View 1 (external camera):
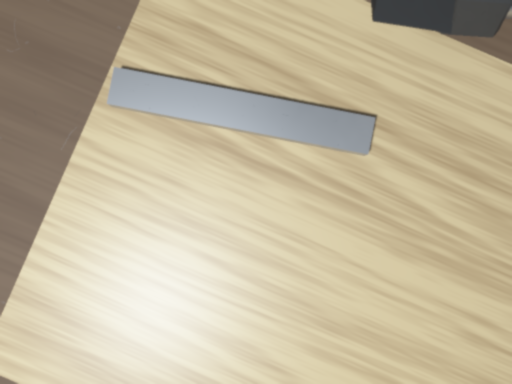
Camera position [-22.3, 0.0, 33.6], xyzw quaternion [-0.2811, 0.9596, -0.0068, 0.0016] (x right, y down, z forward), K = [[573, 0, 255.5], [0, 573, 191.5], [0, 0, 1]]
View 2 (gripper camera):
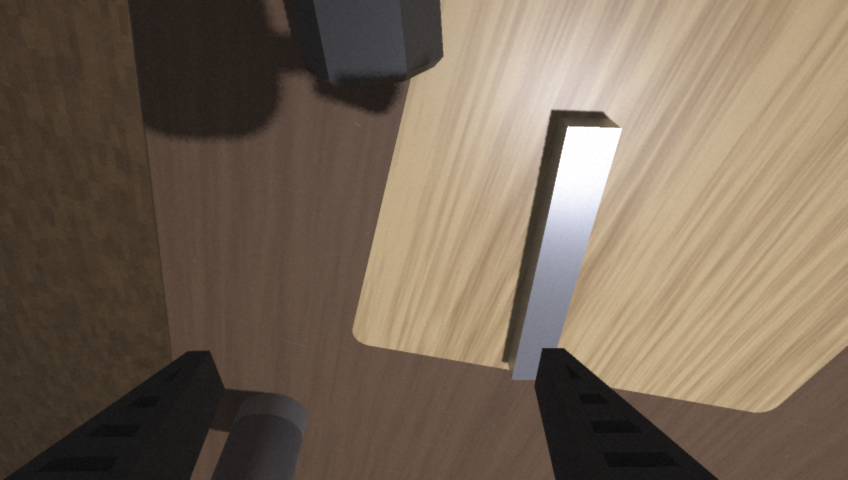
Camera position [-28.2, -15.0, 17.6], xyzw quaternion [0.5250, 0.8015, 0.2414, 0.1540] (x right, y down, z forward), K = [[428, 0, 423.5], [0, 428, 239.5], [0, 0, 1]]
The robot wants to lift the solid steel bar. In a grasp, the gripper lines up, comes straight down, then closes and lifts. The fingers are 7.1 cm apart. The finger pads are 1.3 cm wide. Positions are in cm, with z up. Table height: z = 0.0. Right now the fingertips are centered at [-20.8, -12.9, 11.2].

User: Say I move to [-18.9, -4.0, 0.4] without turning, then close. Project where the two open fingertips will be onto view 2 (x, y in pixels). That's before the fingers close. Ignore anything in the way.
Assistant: [478, 268] and [619, 267]

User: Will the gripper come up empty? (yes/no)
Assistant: no

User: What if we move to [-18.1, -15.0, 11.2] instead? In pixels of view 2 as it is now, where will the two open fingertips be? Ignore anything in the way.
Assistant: [108, 416] and [401, 414]

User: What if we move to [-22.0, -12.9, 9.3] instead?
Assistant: [257, 274] and [545, 272]

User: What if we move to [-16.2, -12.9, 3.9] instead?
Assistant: [269, 298] and [438, 297]

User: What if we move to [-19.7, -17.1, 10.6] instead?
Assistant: [28, 329] and [343, 327]

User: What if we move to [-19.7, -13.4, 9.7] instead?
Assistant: [214, 346] and [485, 344]

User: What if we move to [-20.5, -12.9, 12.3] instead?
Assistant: [194, 420] and [542, 417]

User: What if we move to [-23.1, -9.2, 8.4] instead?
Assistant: [412, 269] and [675, 268]
